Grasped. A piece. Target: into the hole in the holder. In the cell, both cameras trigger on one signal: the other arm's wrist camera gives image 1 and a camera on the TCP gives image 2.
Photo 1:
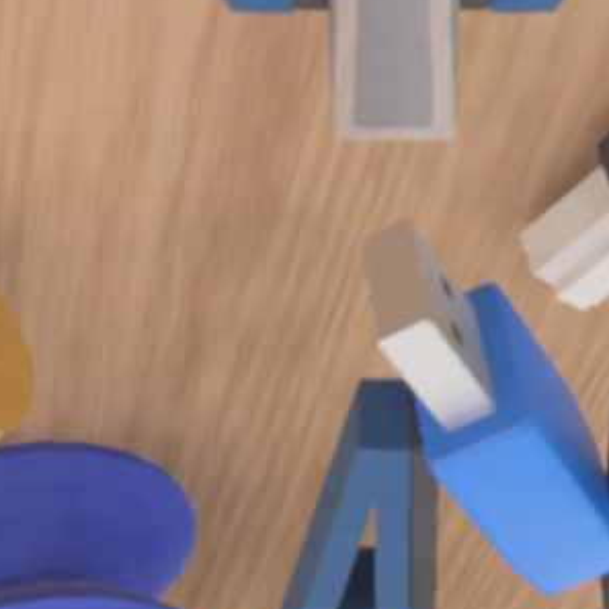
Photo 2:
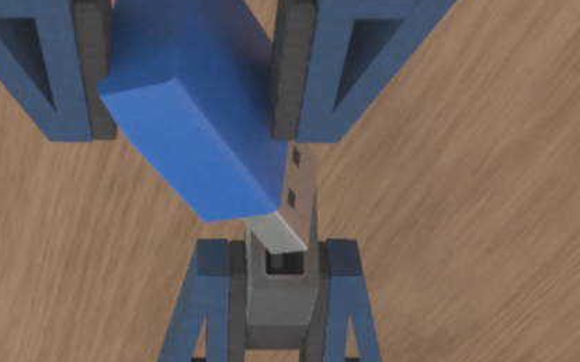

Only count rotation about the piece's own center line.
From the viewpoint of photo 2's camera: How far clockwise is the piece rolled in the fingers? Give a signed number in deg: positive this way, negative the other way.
+8.4
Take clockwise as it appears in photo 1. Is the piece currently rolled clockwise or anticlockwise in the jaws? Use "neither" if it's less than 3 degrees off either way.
anticlockwise
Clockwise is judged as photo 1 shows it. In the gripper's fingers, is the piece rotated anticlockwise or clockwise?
anticlockwise
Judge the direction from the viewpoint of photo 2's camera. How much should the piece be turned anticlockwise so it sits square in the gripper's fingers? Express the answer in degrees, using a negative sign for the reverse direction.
+8.4
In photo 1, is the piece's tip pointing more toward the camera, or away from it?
toward
